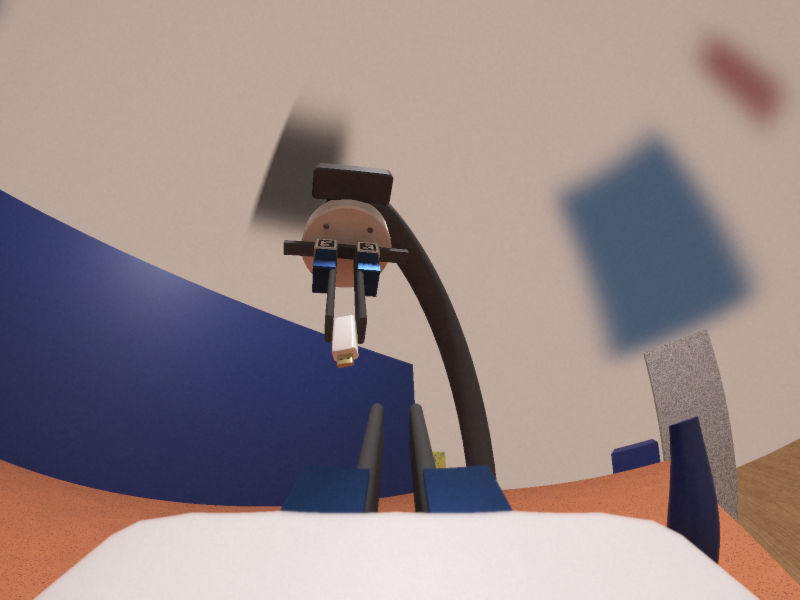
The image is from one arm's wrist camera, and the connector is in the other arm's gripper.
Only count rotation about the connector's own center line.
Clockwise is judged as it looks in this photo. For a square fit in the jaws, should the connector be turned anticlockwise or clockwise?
Clockwise

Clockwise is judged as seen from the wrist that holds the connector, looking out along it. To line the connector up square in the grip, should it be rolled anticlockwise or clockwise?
Anticlockwise

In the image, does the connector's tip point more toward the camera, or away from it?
Toward

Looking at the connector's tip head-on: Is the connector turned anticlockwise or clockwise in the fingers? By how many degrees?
Anticlockwise, 18°

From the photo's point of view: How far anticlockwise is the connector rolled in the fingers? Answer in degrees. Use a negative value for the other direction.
18
